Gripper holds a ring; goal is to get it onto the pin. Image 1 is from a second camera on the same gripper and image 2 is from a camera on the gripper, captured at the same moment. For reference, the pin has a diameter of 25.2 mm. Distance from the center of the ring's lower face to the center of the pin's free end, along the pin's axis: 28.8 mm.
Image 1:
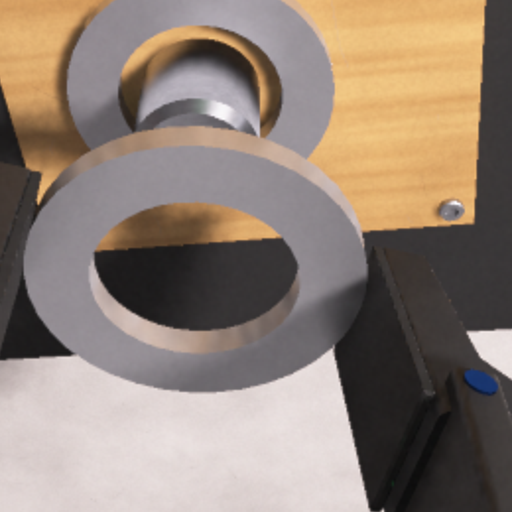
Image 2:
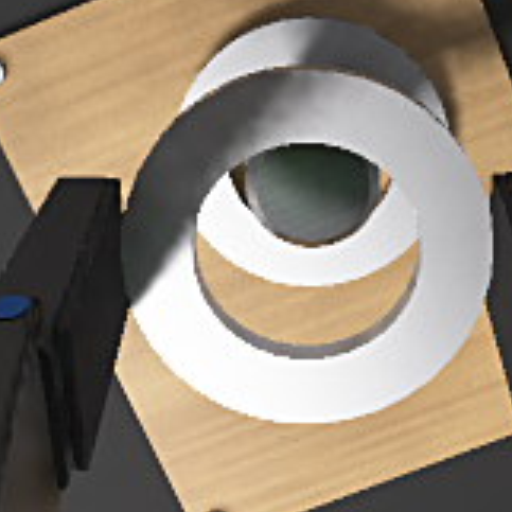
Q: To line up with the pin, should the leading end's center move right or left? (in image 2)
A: Right
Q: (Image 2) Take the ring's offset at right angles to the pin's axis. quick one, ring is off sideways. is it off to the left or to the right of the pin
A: to the left
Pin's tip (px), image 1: (195,158)
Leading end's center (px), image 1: (195,260)
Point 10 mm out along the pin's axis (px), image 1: (193,191)
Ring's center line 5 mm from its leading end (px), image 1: (194,281)
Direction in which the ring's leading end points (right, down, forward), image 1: [0.04, -0.61, 0.79]
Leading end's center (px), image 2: (306,242)
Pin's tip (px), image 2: (312,186)
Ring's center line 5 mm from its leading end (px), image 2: (306,253)
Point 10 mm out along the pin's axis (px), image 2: (313,203)
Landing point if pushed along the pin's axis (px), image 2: (306,188)
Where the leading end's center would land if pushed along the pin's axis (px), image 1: (202,158)
